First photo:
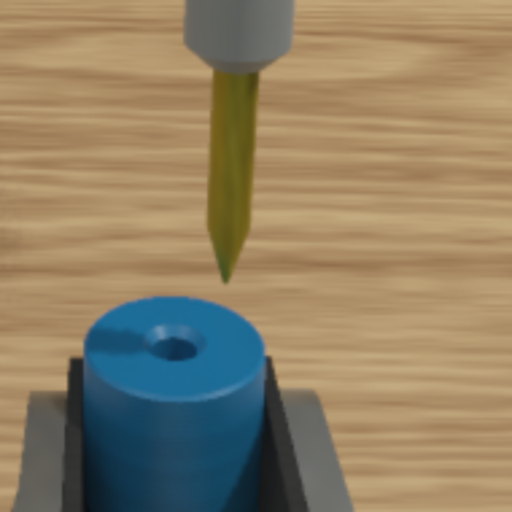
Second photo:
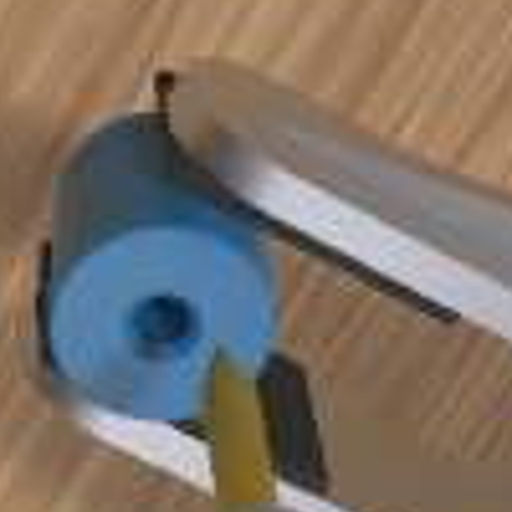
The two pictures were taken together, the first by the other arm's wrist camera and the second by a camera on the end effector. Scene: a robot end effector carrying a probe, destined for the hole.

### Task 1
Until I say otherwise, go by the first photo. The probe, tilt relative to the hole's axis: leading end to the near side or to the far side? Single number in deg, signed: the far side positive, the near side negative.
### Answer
4
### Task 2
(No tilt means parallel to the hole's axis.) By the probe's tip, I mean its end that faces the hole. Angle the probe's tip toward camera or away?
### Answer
toward
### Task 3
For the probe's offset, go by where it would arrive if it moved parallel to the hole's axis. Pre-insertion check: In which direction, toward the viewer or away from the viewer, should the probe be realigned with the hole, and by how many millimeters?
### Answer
Away from the viewer, 1.6 mm
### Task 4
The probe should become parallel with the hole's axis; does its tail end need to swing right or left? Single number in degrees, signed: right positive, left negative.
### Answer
0
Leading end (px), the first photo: (225, 282)
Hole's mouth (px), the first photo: (174, 342)
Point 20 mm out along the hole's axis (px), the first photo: (178, 172)
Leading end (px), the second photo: (219, 348)
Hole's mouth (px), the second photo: (162, 327)
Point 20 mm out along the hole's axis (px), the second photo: (166, 463)
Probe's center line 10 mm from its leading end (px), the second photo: (232, 420)
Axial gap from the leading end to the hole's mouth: 8.6 mm
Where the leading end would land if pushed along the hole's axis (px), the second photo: (214, 295)
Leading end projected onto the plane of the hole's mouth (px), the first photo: (223, 353)
